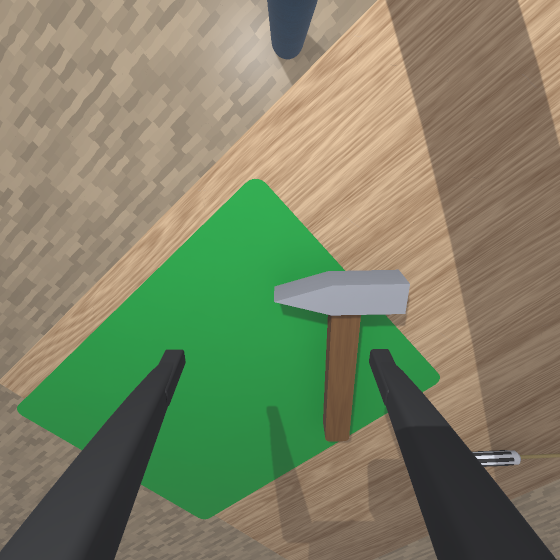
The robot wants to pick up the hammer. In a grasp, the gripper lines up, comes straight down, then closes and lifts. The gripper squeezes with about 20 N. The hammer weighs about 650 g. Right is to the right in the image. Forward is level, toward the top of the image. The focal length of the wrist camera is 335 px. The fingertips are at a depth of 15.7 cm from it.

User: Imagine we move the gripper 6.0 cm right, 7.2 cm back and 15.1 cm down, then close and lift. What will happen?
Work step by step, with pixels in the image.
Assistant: Open fingertips: [295, 316] and [384, 316]
Their height above the table: 0.2 cm
Way in: clear.
The fingers overlap it by 2.0 cm from their tips.
Width at the pads: 2.6 cm
Once gripped, the pads press on it head-on.
Weight: about 650 g
Center of mass: [349, 300], 2.4 cm horizontally from the middle of where it's gripped
The pads can hold that.
Answer: It's held firmly, and lifts cleanly.

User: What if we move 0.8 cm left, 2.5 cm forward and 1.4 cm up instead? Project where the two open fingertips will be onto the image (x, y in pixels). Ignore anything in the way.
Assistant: [148, 329] and [364, 329]

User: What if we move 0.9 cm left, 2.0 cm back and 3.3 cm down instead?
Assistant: [189, 346] and [336, 346]

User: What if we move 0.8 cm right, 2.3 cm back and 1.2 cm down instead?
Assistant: [211, 377] and [373, 377]

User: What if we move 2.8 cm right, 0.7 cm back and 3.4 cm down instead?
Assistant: [250, 328] and [401, 328]
